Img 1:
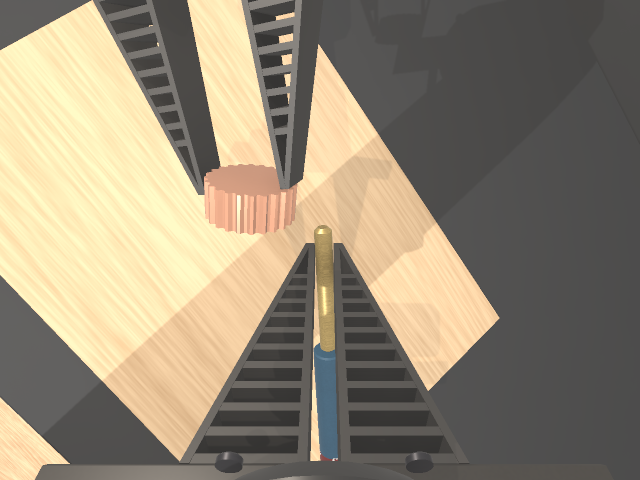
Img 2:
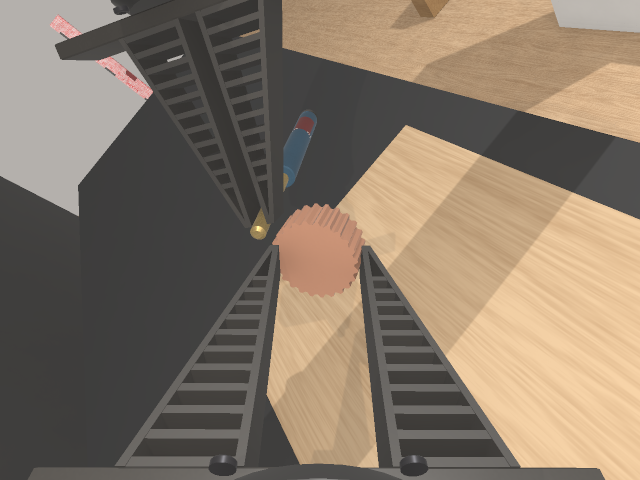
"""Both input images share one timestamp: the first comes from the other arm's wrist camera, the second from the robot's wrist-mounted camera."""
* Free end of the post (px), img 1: (322, 226)
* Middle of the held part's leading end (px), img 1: (250, 214)
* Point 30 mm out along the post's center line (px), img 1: (318, 144)
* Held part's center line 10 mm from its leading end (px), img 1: (251, 189)
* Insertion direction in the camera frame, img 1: [0.04, 0.92, 0.39]
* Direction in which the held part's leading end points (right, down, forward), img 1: [-0.10, 0.88, 0.46]
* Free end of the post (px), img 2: (257, 234)
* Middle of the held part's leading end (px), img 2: (323, 241)
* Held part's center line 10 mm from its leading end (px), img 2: (316, 255)
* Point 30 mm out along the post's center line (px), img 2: (236, 281)
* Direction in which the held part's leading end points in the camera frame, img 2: [0.27, -0.50, 0.82]
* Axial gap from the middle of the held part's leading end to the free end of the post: 3.5 mm
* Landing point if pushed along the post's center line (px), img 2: (324, 236)
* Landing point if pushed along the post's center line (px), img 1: (251, 222)
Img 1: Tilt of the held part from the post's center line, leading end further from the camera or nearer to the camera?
Further
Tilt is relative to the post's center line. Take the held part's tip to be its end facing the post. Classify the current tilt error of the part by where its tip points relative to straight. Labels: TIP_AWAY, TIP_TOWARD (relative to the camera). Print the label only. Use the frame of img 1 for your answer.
TIP_AWAY
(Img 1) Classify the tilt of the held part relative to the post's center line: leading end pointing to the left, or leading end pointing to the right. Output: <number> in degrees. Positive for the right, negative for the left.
-8
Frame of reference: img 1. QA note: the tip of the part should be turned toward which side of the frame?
Right
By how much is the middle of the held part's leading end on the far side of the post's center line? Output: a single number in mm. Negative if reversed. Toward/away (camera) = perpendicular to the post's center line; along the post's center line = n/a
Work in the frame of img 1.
10.0
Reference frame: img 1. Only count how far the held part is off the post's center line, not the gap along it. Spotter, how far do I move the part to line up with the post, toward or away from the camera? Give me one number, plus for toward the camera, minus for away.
+10.0 mm
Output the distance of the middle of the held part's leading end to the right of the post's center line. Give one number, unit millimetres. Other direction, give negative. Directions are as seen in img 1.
-26.0
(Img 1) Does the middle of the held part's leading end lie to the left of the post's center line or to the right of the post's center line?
Left
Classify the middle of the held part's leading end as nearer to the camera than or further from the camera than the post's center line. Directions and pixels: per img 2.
Nearer
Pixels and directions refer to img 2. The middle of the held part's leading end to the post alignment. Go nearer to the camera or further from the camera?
Further
